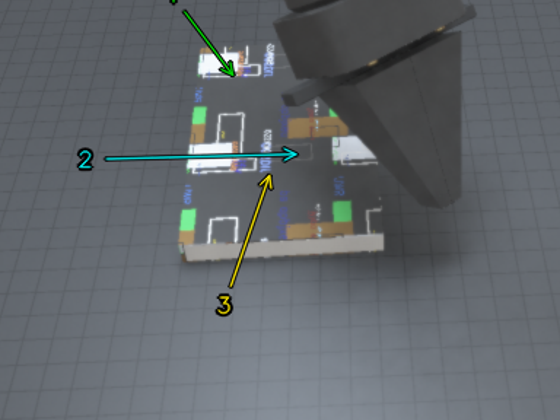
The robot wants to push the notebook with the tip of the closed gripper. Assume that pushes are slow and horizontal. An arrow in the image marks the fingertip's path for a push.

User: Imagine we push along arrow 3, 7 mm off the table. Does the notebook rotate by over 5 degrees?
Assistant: No.
